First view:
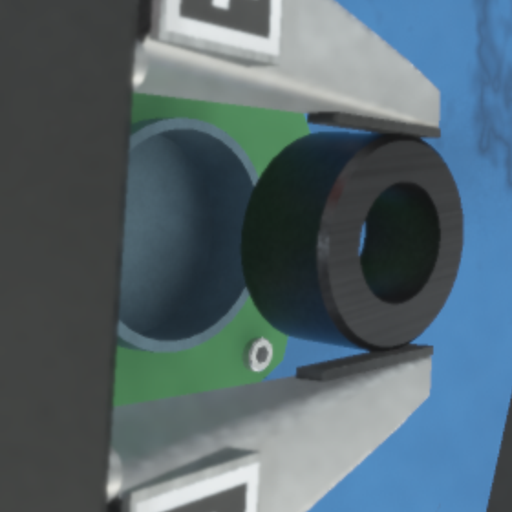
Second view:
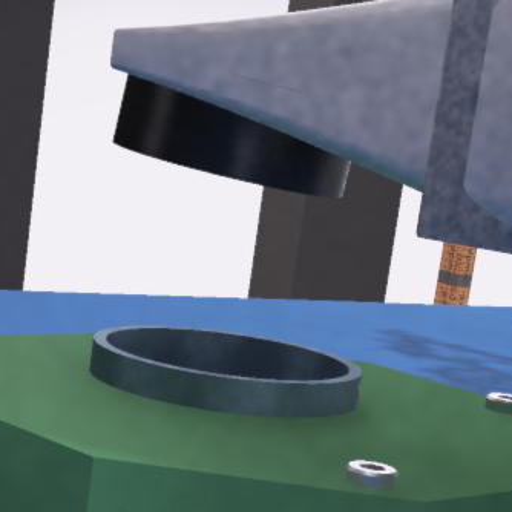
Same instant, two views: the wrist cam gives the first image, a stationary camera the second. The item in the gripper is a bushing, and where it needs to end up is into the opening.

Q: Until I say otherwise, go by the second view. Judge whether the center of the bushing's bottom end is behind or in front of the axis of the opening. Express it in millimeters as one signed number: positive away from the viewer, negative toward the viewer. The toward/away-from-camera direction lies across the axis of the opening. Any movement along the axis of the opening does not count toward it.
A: 1.6
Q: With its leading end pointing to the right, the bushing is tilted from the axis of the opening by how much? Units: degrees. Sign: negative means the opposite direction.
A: -6
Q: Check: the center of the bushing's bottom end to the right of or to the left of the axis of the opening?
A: left
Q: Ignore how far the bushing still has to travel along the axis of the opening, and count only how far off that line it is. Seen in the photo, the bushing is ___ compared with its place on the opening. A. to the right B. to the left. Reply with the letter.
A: B
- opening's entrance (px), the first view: x=184, y=233
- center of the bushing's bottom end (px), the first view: x=324, y=234
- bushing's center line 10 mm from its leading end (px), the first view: x=370, y=239
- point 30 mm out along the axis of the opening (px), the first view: x=325, y=238
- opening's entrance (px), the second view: x=227, y=352
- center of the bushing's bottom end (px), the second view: x=227, y=168
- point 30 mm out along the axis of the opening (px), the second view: x=255, y=148
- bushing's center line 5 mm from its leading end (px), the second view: x=235, y=134
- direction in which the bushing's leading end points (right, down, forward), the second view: [-0.23, 0.94, 0.24]
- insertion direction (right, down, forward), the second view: [-0.12, 0.96, 0.23]
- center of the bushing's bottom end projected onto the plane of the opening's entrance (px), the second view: x=202, y=347
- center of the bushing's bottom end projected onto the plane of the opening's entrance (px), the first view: x=202, y=230
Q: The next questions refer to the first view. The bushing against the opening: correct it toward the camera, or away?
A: toward the camera
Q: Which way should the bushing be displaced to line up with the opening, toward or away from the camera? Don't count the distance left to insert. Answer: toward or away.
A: toward
